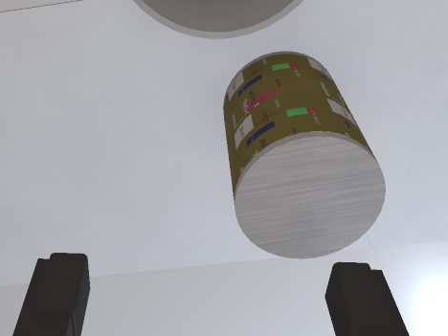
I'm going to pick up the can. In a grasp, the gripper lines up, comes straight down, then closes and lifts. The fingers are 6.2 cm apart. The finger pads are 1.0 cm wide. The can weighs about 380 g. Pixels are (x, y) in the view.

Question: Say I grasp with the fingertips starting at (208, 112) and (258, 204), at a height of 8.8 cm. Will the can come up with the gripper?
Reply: No.
